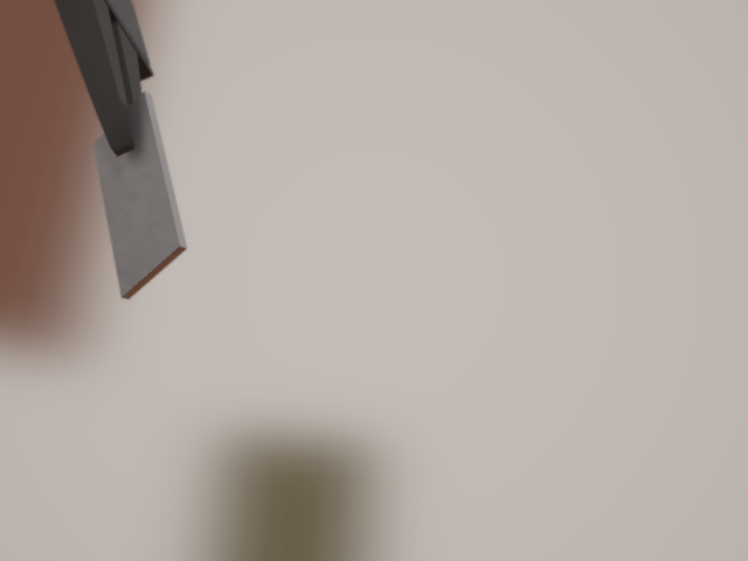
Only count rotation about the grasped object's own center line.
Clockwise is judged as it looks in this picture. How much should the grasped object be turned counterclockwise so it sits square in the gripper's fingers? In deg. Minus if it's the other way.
-30
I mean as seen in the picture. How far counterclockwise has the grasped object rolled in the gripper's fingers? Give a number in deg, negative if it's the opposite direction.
30
